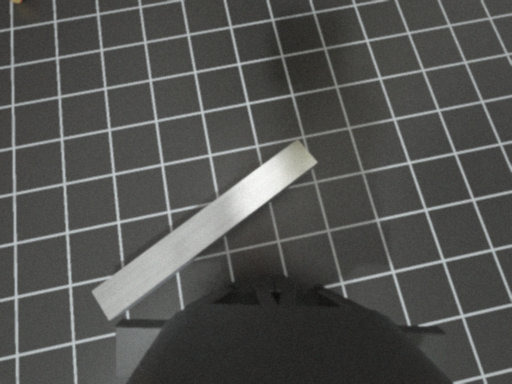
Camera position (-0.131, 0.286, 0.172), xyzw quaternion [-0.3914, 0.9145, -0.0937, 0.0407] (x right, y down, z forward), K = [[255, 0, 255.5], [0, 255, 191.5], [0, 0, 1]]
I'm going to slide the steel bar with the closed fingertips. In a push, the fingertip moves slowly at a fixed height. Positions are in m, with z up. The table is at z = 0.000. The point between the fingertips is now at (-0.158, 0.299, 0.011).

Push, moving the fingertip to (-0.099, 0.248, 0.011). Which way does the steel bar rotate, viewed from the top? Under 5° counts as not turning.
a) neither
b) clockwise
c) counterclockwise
c

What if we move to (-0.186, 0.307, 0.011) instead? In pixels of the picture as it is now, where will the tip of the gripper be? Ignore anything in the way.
(295, 342)

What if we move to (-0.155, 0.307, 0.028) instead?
(257, 306)
